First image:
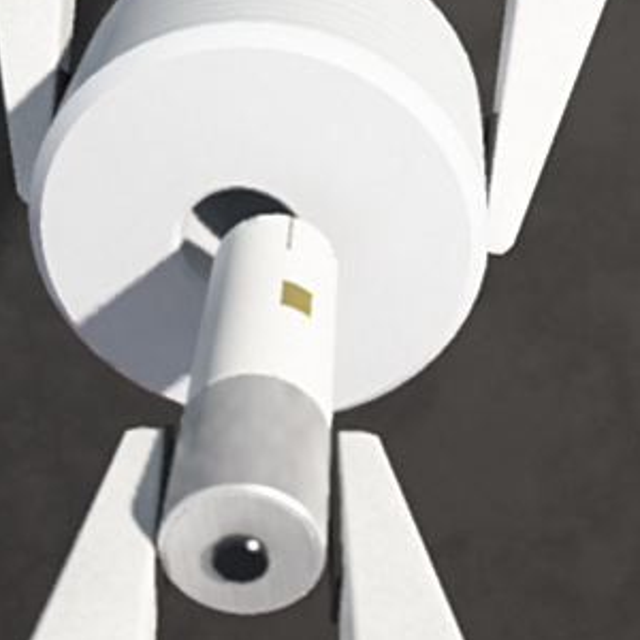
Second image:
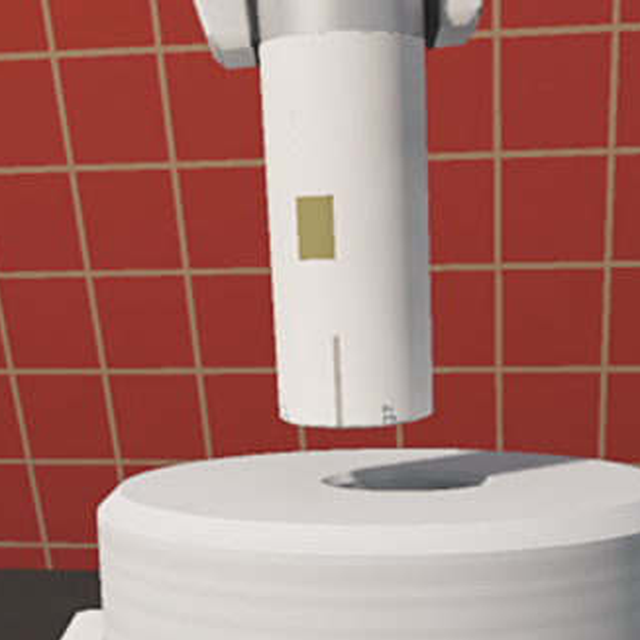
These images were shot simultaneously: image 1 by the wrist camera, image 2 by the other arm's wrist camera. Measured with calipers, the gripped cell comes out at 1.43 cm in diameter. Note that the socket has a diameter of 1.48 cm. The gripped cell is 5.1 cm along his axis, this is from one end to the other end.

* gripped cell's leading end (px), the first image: [275, 269]
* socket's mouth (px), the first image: [240, 246]
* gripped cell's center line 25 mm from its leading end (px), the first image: [260, 389]
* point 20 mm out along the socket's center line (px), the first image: [219, 344]
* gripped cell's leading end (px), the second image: [356, 416]
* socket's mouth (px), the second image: [406, 479]
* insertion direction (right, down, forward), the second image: [0.01, 0.98, 0.20]
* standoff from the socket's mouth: 6.3 mm
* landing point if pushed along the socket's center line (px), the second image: [357, 482]
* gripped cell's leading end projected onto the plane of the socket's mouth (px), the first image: [279, 240]
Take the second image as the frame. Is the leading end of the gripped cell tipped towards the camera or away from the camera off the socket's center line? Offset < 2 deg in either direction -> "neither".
away
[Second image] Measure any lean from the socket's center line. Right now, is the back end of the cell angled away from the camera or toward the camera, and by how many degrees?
Toward the camera, 4 degrees
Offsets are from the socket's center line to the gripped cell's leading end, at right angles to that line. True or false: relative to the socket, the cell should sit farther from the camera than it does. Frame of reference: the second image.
True
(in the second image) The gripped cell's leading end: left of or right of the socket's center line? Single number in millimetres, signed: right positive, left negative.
-4.7
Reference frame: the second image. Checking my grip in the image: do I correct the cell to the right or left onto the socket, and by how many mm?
Right, 4.7 mm
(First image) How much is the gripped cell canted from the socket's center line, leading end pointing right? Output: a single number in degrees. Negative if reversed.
-1
